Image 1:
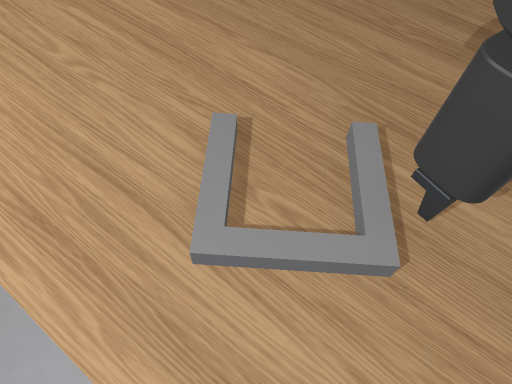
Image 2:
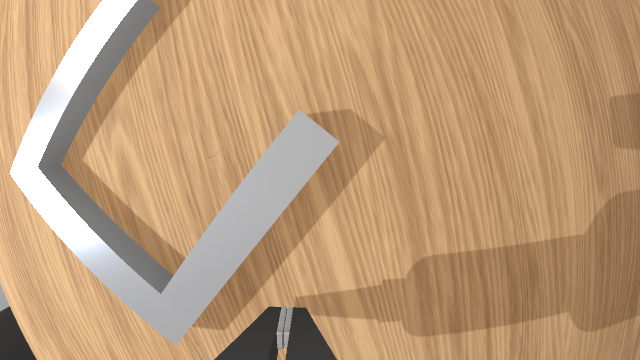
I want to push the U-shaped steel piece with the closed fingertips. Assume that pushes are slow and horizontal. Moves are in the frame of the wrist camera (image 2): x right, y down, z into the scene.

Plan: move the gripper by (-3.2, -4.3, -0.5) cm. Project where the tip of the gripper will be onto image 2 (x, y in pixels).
(200, 209)

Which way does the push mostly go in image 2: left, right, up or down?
up

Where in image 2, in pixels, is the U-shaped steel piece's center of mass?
(124, 181)

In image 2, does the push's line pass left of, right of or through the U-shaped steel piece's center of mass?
Right of it

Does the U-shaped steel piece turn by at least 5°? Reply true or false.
true
